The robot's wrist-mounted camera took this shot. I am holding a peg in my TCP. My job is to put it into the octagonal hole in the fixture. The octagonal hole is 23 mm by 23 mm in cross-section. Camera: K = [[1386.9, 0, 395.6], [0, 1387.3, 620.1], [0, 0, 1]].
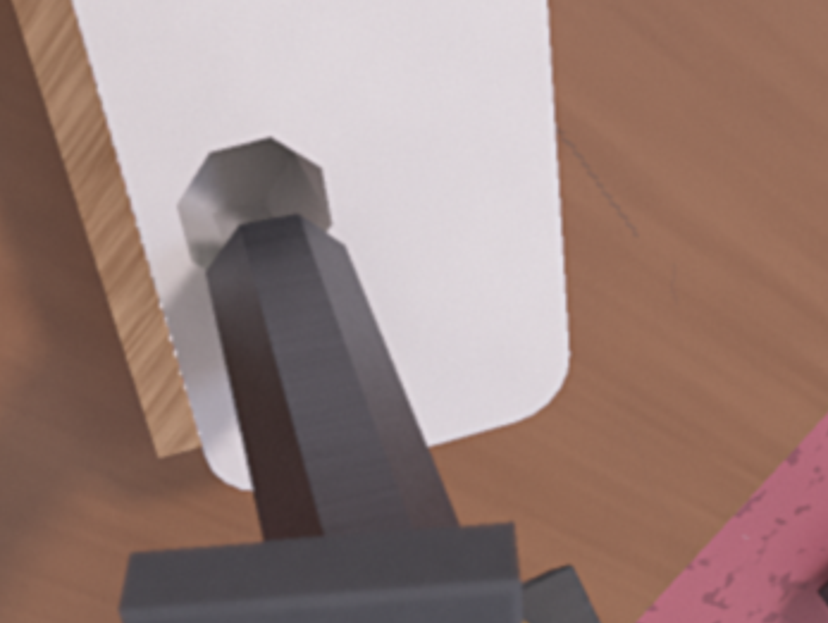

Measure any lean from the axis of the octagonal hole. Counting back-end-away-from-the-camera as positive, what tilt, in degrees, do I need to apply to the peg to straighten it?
3 degrees
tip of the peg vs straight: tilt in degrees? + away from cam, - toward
+3°
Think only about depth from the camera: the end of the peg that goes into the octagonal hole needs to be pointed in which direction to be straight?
Toward the camera
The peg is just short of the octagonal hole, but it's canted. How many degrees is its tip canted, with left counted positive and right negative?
-3°
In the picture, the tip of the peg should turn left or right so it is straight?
left
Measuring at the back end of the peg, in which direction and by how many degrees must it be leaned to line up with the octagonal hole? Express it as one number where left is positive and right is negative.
-3°
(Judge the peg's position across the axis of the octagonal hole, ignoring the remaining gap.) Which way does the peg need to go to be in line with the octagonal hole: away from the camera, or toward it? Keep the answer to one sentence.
It needs to go toward the camera.
